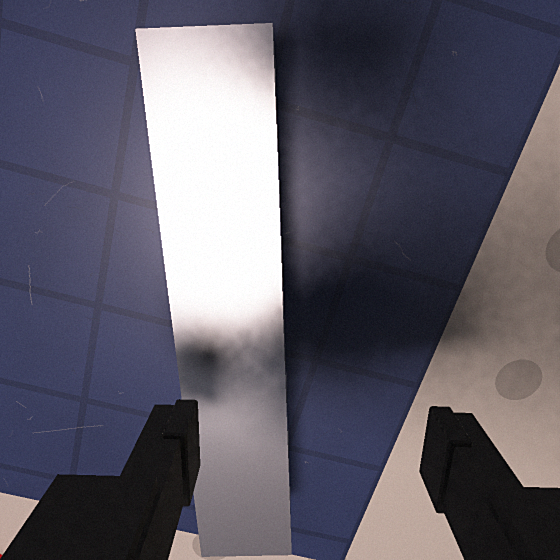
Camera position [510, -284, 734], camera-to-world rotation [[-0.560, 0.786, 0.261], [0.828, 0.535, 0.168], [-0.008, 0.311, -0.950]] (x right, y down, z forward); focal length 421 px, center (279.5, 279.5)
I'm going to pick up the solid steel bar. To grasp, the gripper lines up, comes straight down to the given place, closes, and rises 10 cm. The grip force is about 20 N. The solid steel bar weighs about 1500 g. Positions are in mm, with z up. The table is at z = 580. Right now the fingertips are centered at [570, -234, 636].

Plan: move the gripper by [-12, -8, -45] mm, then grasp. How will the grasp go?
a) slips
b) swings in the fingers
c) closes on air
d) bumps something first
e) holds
d

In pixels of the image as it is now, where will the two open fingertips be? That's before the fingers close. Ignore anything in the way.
[221, 319] and [390, 324]
